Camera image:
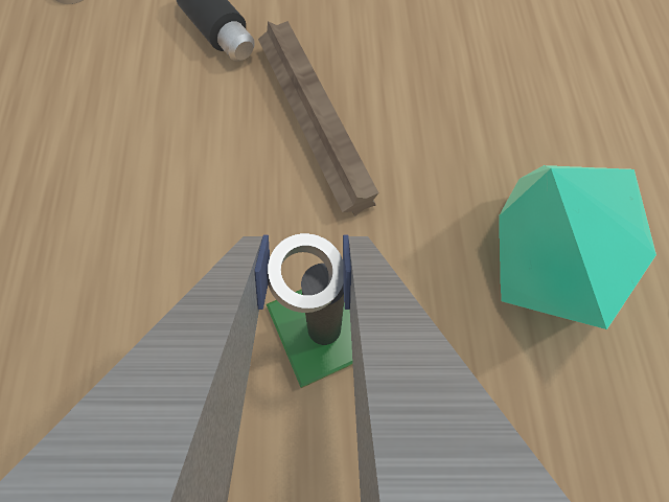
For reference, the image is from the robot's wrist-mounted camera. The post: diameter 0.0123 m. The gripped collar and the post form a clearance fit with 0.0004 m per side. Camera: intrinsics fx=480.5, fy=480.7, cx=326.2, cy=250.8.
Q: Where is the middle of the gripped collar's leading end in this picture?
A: [304, 276]
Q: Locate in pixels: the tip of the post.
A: [323, 283]
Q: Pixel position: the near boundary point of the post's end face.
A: [325, 305]
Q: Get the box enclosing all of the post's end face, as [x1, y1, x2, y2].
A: [301, 263, 346, 305]
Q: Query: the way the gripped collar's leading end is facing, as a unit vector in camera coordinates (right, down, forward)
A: [-0.18, 0.33, 0.93]
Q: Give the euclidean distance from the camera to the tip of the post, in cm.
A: 13.1 cm
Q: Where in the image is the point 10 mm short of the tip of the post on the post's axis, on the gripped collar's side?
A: [323, 270]
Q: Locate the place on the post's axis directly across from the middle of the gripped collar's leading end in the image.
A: [323, 275]
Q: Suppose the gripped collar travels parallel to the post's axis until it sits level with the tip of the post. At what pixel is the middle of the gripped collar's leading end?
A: [305, 284]
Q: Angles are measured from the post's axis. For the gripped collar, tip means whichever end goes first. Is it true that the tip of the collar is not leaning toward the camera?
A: Yes
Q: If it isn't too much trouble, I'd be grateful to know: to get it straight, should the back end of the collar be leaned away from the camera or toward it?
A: Away
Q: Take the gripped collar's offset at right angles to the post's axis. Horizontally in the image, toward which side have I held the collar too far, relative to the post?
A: The left.
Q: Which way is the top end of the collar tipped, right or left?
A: It's tipped right.
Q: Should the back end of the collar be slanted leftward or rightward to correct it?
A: It should be slanted leftward.
